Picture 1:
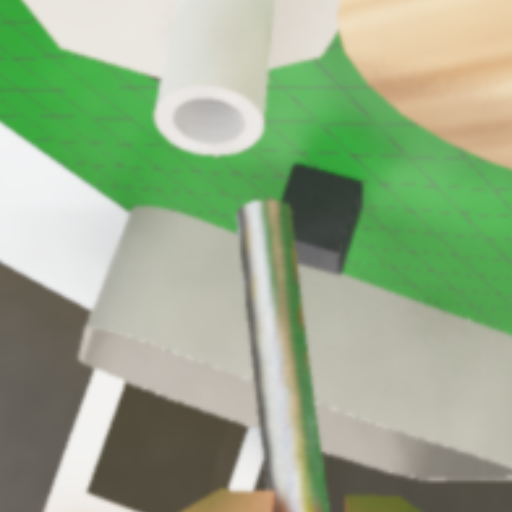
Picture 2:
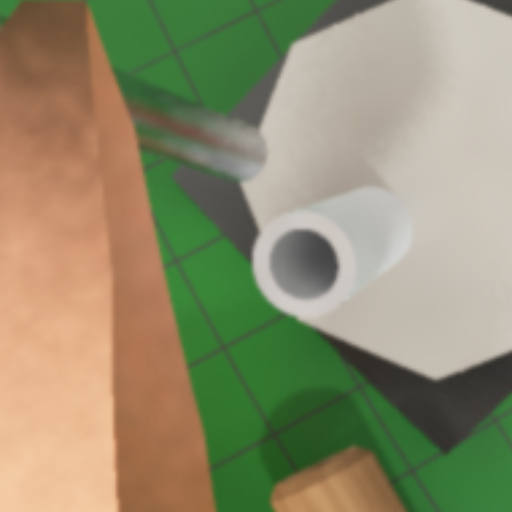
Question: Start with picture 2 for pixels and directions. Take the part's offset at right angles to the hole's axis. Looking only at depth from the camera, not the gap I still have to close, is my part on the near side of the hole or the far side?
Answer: It's on the far side.
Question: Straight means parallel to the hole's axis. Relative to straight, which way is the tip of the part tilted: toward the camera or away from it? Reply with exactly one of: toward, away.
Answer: toward
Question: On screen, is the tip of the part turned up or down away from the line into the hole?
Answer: down
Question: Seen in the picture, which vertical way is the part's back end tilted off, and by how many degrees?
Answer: Up, 14°
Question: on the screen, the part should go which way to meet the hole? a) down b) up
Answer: a
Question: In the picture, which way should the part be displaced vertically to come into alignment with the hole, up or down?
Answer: Down
